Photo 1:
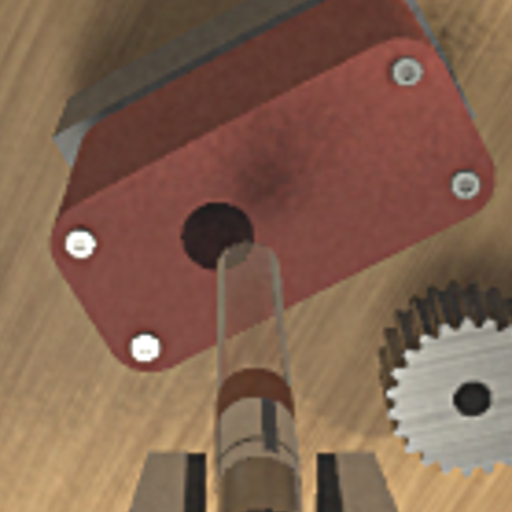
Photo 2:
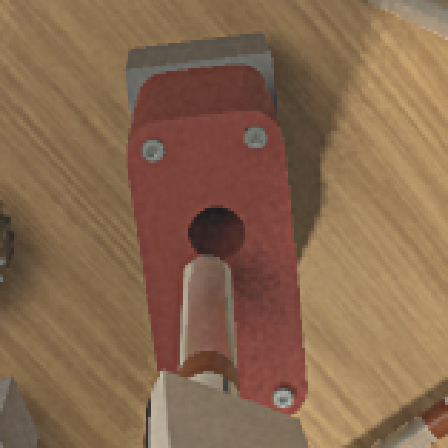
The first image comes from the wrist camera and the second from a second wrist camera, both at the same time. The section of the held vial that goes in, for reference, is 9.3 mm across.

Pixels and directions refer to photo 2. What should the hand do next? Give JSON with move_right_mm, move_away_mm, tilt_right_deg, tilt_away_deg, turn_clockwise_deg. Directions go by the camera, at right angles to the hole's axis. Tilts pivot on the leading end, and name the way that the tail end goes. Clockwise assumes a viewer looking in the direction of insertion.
{"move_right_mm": 2.3, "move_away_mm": -3.9, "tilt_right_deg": 1, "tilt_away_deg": 0, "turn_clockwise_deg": 0}
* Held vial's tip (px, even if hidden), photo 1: [248, 269]
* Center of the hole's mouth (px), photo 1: [217, 236]
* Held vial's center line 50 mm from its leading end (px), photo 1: [255, 417]
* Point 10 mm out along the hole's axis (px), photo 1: [217, 258]
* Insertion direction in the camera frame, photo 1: [0.00, -0.49, 0.87]
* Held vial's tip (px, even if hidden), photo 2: [207, 276]
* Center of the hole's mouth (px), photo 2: [217, 233]
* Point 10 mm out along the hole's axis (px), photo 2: [218, 249]
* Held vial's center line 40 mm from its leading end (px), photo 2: [208, 362]
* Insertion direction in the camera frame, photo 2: [0.01, -0.48, 0.88]
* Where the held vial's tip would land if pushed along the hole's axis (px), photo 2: [206, 252]
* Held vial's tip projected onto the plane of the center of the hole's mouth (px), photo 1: [247, 239]
